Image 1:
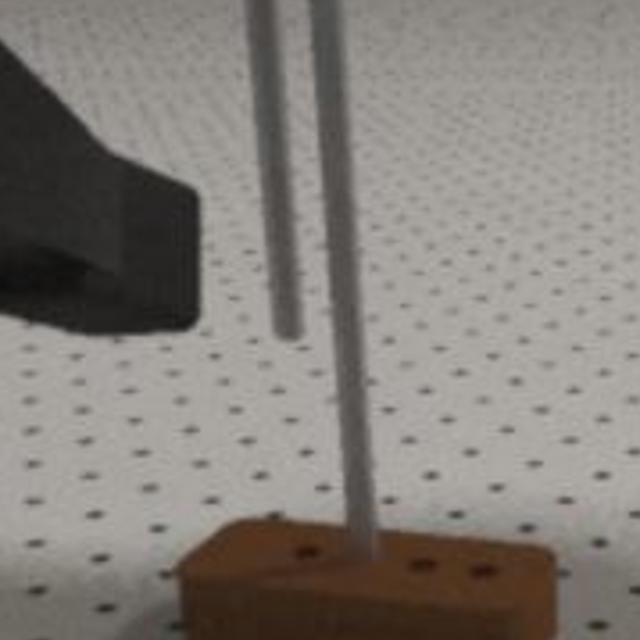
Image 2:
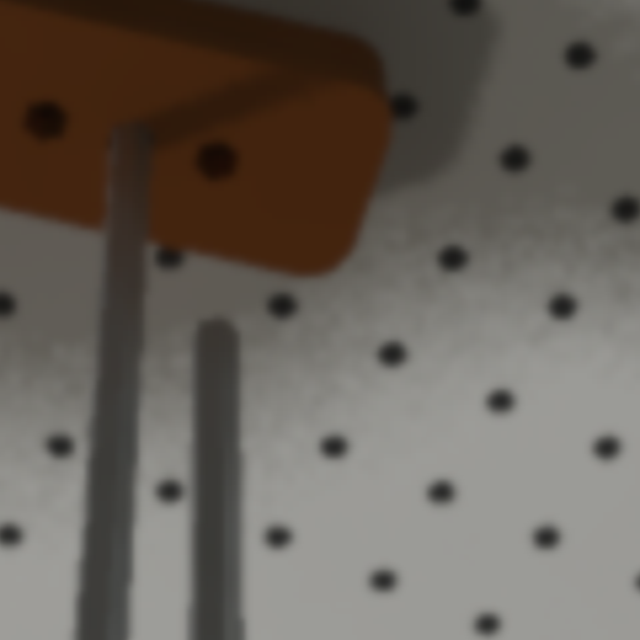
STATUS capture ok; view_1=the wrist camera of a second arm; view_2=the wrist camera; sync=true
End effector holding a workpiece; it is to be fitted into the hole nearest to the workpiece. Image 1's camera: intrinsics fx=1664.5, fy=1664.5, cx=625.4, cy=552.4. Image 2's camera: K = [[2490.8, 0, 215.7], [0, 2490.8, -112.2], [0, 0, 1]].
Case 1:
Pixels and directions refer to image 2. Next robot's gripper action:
It's lined up and straight, so slide it straight in.
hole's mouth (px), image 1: (306, 552)
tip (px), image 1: (289, 337)
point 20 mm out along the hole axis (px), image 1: (291, 376)
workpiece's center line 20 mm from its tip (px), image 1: (273, 141)
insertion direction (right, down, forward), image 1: [0.00, 0.92, 0.40]
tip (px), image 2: (215, 334)
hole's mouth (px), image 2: (217, 160)
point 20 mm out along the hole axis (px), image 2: (217, 301)
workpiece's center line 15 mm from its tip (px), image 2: (215, 466)
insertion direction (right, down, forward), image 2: [0.00, -0.39, 0.92]
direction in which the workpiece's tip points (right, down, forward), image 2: [0.00, -0.38, 0.93]
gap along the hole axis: 0.024 m
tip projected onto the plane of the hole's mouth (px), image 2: (215, 161)
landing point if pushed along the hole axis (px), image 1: (307, 552)

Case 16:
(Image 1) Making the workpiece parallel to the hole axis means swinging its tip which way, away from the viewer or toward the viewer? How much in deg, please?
0°

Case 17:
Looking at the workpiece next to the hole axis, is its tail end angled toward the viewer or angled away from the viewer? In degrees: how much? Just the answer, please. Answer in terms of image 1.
0°
